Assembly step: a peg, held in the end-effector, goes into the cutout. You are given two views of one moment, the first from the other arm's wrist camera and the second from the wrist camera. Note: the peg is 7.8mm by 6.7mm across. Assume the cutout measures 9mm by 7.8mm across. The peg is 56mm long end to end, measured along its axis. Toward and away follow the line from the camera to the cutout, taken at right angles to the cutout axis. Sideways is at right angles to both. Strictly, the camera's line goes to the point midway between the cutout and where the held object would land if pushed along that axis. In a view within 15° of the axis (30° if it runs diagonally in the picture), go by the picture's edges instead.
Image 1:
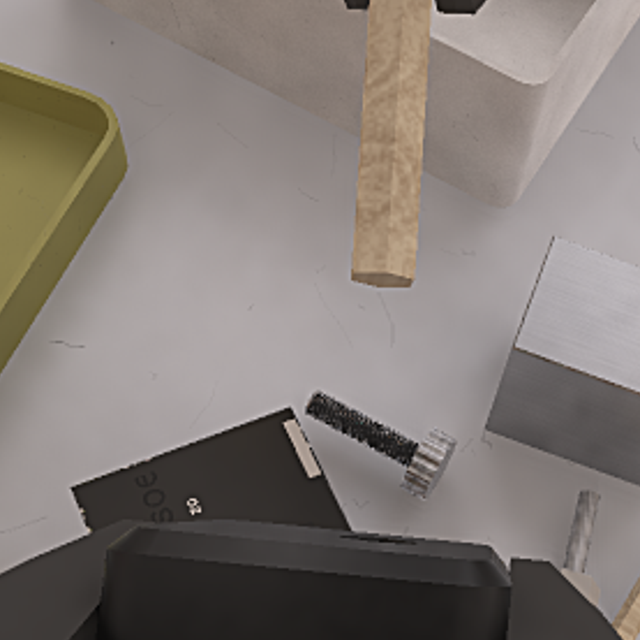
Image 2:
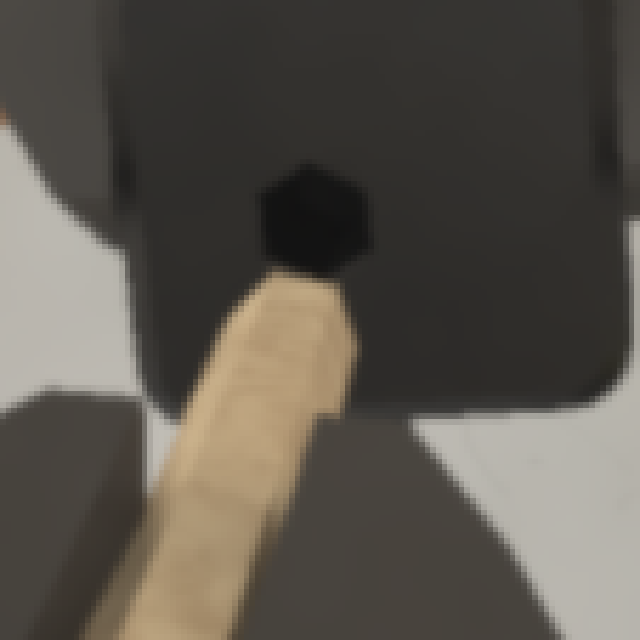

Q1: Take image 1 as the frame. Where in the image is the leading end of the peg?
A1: (382, 280)
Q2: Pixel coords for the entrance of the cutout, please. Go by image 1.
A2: (378, 539)
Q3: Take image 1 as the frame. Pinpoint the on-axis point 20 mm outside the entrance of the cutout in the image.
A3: (398, 360)
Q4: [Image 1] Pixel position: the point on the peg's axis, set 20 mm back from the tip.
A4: (393, 105)
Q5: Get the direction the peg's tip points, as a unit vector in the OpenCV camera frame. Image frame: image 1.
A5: [-0.06, 1.00, -0.06]
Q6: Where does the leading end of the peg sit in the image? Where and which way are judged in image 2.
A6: (293, 332)
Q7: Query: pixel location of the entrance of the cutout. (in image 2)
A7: (313, 225)
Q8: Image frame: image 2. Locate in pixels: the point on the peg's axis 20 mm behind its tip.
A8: (254, 440)
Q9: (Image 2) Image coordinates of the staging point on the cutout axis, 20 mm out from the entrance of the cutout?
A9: (271, 298)
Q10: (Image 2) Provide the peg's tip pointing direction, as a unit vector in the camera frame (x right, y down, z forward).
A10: [-0.05, -0.22, 0.97]
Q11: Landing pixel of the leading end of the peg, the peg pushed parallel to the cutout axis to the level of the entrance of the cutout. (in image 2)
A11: (350, 221)
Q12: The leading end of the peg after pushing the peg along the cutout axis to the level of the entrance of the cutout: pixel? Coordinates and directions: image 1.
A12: (354, 537)
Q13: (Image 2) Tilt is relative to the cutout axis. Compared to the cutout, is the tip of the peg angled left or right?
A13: Left.
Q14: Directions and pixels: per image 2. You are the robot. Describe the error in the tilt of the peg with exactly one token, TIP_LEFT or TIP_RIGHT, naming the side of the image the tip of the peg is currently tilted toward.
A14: TIP_LEFT
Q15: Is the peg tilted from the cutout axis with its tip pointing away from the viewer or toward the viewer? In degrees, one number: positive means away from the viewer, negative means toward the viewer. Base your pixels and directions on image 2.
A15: 1
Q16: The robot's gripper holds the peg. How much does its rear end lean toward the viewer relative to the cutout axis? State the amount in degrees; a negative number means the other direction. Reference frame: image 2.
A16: 1
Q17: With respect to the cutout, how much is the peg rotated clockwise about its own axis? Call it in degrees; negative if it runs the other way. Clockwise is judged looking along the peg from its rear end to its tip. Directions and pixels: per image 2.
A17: -12
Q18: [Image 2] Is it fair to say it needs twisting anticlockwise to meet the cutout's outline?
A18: No
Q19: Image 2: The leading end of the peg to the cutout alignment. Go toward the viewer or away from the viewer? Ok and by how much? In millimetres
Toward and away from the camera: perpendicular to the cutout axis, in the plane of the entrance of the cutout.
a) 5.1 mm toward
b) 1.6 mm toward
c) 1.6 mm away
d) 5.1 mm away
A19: c
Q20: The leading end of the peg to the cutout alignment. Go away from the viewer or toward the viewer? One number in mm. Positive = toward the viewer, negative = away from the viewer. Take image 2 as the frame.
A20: -1.6
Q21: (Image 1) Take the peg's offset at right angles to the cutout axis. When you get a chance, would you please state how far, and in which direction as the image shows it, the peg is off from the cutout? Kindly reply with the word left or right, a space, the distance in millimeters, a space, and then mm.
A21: left 2.7 mm
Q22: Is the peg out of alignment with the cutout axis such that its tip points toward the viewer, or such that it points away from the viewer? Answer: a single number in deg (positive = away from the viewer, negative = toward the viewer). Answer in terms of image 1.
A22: 0
